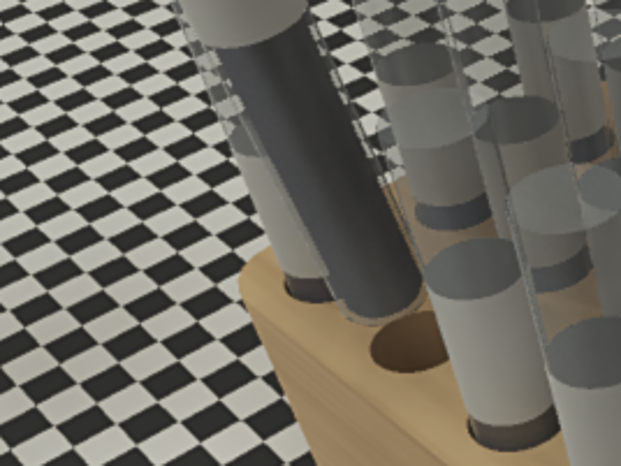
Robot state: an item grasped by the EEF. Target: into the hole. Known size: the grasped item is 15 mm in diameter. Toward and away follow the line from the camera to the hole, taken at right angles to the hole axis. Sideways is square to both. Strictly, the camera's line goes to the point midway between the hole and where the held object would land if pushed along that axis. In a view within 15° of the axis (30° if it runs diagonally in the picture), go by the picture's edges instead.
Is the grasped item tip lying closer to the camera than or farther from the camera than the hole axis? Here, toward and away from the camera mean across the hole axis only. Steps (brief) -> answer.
Tip at (387,298), hole at (418,341)
Gap along the axis ≈ 14.6 mm
Pushed straight in, it lands at (412,367)
Its miss has a component of 23.8 px closer to the camera
Scale that way ≈ 3.63 px/mm
Offset = 23.8 / 3.63 = 6.6 mm
=> Closer

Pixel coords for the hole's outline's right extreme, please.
(465,327)

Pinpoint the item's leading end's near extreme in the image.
(396,322)
